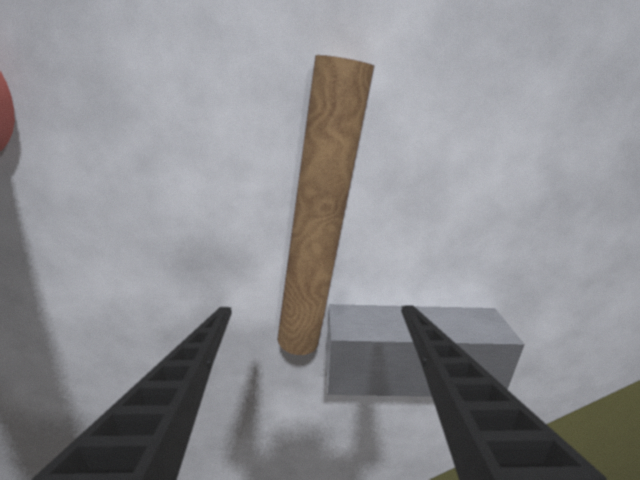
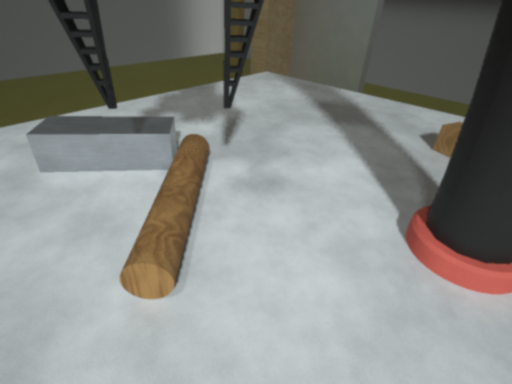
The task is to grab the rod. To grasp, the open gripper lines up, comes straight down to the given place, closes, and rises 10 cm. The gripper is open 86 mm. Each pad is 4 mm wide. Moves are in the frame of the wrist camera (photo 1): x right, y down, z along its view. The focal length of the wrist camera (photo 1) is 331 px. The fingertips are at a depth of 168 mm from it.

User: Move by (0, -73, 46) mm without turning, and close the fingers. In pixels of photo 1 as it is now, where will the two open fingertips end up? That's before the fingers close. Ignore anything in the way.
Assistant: (250, 181) and (383, 180)

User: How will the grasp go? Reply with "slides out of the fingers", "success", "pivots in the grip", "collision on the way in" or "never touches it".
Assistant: success
